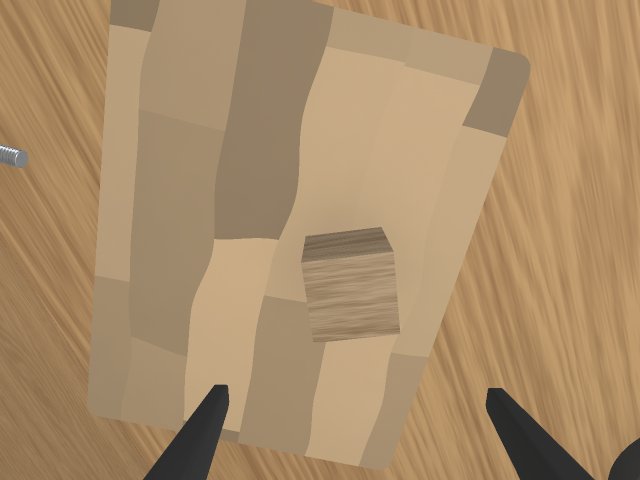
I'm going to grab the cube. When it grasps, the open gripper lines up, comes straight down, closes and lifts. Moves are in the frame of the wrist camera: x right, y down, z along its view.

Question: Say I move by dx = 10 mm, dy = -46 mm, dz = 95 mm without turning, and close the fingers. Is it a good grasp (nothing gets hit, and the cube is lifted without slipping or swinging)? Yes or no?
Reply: Yes

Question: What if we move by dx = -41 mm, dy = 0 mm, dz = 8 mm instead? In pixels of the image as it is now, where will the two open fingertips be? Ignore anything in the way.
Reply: (112, 385) and (353, 388)

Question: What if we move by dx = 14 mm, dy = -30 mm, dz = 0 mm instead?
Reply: (272, 300) and (531, 302)
